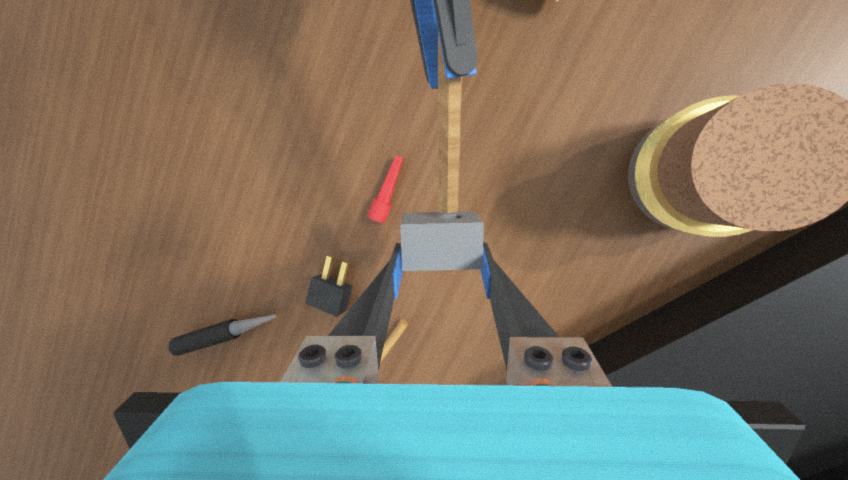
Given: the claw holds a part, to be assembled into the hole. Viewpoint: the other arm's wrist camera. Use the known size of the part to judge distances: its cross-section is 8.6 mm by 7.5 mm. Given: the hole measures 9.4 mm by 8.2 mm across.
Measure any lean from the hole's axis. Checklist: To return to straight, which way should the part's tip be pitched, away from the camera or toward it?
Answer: The tip should be pitched 14.9° toward the camera.

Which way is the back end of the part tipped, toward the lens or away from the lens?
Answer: Toward the lens

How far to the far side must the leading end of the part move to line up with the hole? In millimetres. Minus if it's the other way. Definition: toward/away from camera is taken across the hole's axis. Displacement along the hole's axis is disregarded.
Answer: 1.5

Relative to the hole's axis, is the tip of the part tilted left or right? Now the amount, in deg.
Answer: 1.0° left

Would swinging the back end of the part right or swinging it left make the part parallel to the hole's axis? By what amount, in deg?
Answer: 1.0° left

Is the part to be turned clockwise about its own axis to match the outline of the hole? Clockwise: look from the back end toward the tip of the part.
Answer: Yes

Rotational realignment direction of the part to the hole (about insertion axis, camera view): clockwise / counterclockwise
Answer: clockwise
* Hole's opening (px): (451,216)
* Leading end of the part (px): (448,208)
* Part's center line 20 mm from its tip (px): (449,159)
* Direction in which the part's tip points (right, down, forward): [0.02, 0.87, 0.50]
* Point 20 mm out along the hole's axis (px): (451,165)
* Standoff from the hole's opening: 3.4 mm
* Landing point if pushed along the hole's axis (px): (448,217)
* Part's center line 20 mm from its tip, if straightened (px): (448,157)
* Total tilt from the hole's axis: 14.9°
